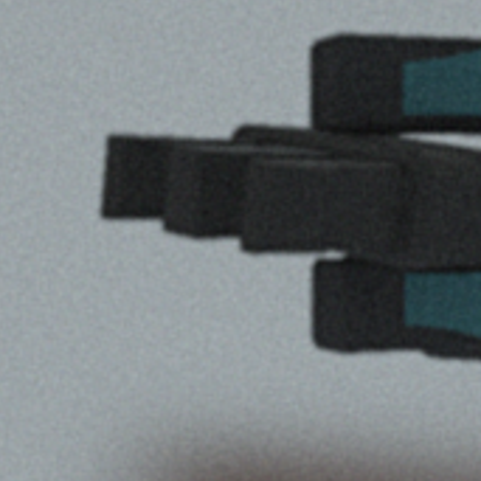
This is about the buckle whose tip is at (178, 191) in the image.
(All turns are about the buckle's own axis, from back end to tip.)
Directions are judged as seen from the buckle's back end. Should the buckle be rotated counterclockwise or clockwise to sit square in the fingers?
Clockwise
